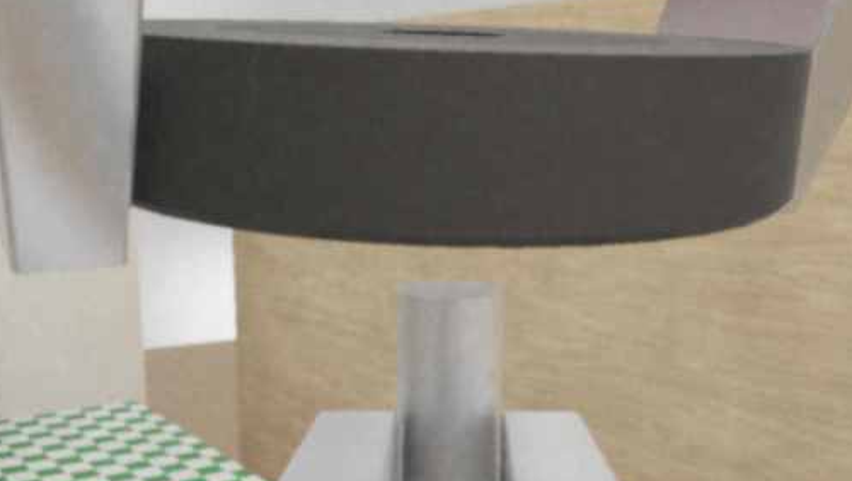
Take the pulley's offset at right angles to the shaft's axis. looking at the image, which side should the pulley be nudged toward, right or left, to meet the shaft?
right
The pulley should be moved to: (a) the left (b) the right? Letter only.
b
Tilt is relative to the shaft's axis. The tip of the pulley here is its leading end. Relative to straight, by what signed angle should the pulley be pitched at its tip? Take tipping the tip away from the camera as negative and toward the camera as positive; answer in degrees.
+4°
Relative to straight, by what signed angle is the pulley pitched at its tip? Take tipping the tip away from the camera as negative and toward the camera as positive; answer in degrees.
-4°
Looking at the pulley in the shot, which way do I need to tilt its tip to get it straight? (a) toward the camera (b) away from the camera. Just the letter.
a
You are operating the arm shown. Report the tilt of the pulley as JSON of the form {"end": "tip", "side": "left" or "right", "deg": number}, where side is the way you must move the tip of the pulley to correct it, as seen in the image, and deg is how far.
{"end": "tip", "side": "right", "deg": 2}
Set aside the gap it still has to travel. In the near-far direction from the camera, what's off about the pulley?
It's too near the camera.
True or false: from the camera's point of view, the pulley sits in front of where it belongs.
True
